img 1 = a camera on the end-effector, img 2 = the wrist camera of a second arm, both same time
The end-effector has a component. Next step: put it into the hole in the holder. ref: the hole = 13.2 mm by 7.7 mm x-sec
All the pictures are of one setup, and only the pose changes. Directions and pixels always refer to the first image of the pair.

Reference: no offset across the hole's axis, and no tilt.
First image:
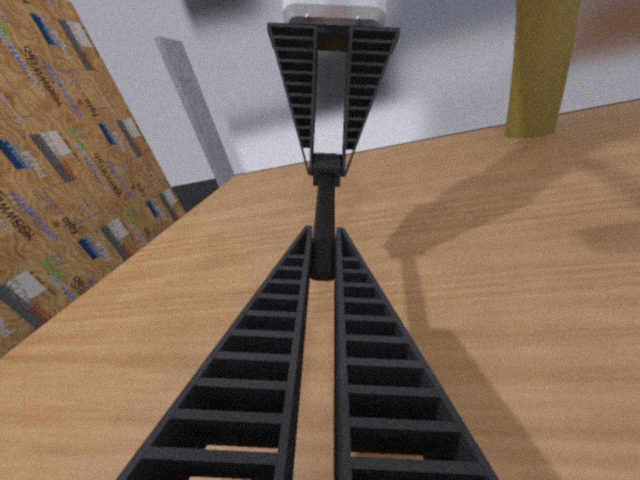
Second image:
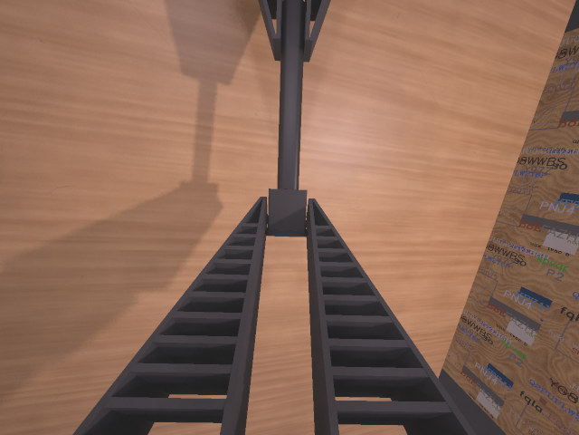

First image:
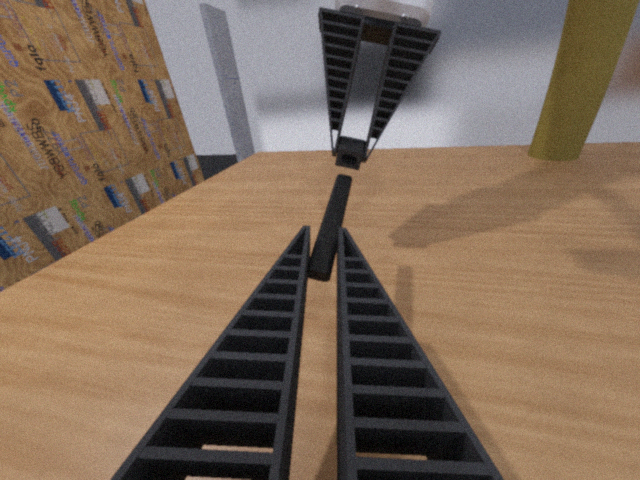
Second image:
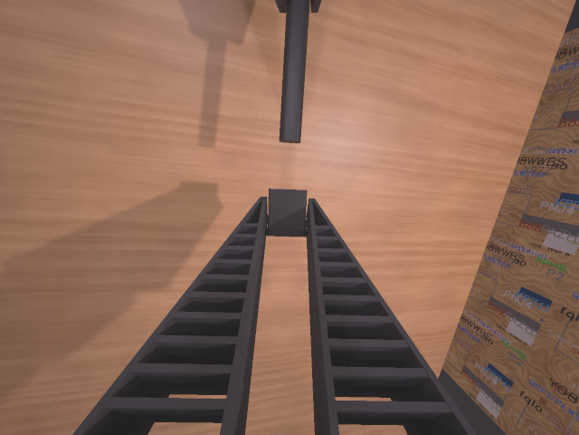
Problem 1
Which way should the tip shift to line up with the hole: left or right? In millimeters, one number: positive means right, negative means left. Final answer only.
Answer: 0

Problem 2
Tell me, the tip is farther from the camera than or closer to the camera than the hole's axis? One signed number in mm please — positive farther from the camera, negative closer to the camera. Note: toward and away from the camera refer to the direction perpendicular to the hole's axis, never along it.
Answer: 3
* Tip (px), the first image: (344, 178)

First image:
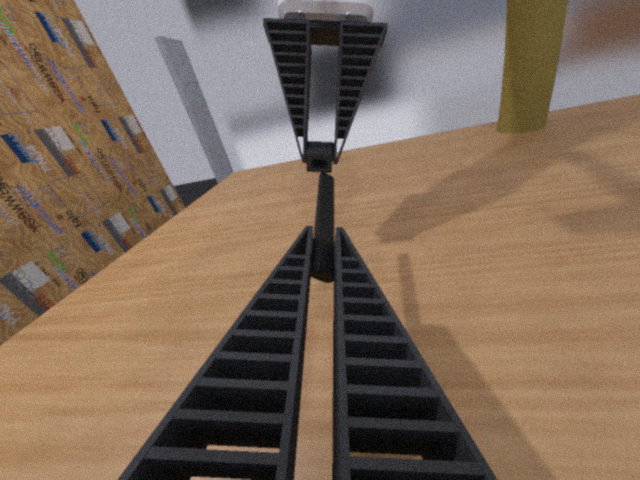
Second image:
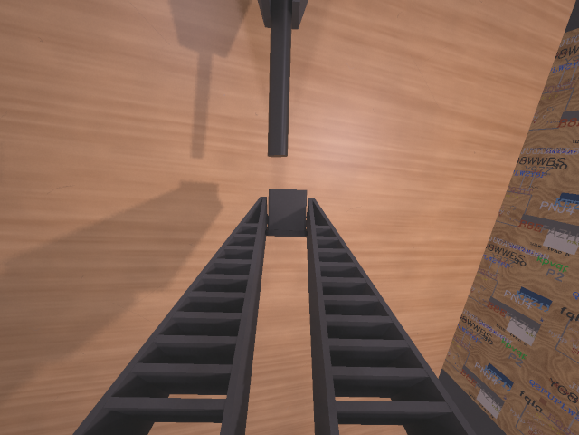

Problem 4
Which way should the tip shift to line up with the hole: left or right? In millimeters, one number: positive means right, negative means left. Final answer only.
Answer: -6

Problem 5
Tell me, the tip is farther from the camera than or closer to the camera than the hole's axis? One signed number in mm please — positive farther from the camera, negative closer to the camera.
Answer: 2
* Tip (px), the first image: (326, 177)

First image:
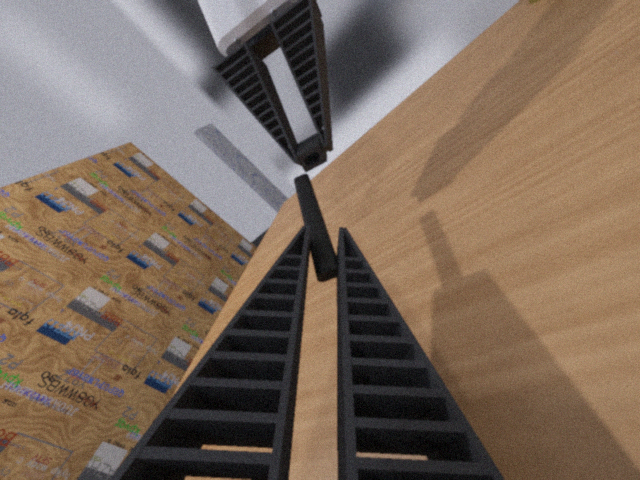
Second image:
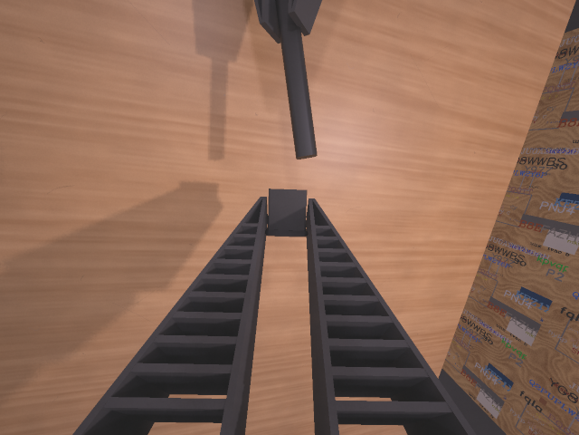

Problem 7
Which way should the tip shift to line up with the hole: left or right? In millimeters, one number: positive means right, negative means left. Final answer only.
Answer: 6

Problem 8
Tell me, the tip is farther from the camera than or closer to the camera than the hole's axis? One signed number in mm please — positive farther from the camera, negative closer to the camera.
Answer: 8
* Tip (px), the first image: (301, 179)
